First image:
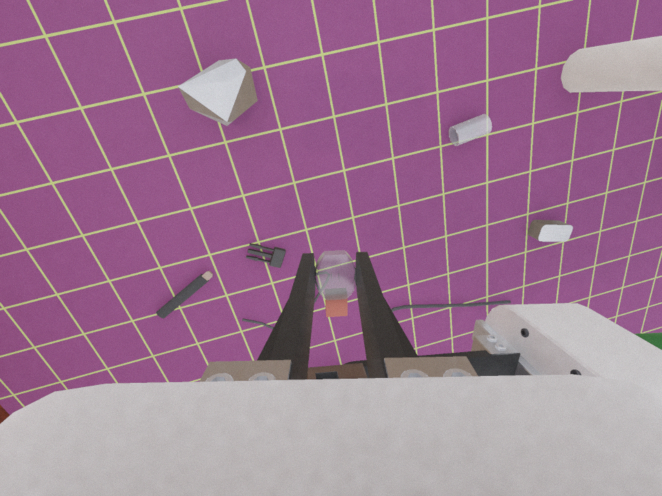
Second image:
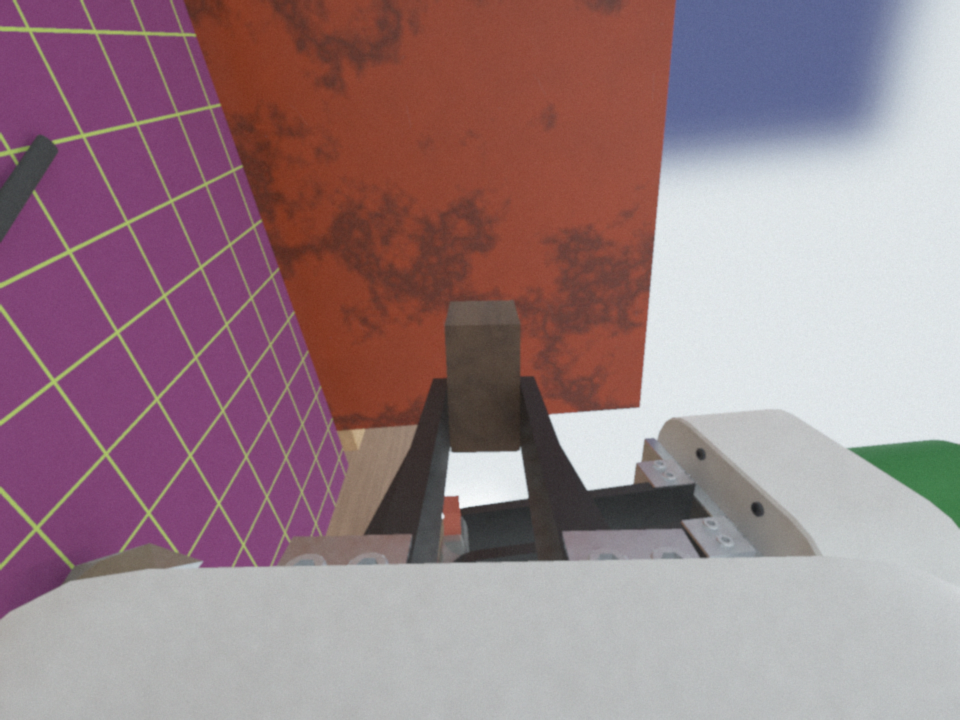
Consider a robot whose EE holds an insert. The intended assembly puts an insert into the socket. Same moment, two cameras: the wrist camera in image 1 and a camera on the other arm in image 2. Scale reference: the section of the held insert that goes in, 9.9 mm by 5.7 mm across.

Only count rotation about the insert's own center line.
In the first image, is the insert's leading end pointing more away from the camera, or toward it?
Away
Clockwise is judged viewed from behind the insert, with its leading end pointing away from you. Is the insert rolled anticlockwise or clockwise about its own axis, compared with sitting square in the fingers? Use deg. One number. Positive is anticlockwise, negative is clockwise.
+4
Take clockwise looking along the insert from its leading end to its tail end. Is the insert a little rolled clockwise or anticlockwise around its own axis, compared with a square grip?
Clockwise
